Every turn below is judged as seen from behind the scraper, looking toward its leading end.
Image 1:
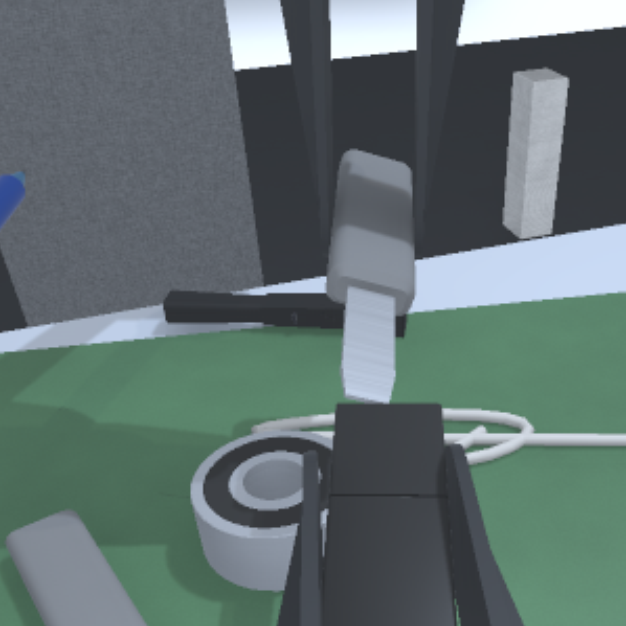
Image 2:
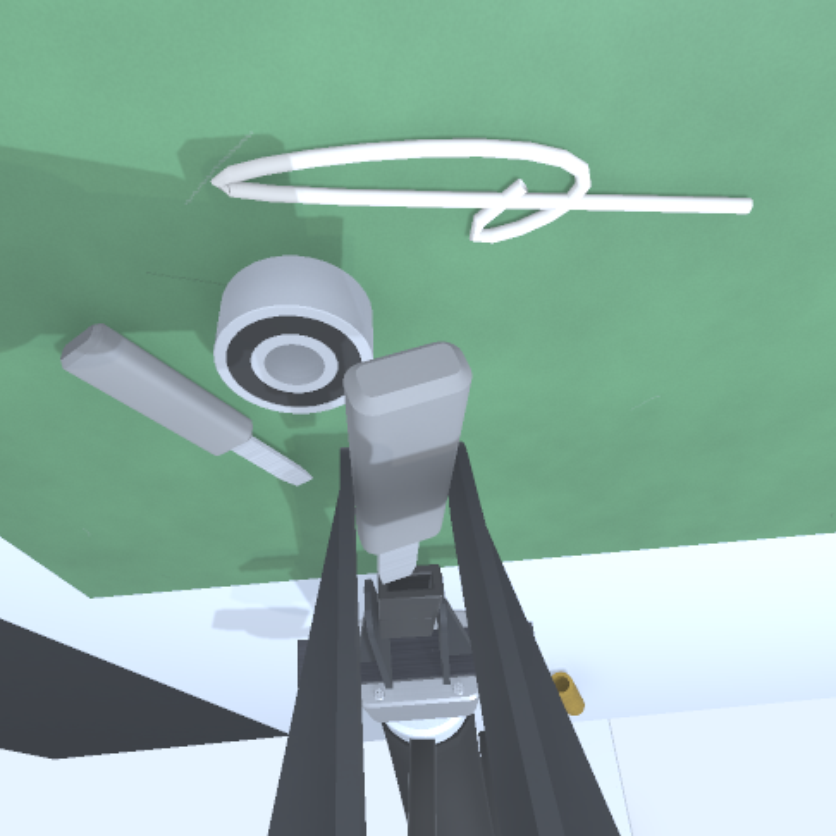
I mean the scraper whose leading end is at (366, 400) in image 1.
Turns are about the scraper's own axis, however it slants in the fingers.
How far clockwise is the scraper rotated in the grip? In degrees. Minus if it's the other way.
-16
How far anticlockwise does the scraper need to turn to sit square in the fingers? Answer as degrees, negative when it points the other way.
-16
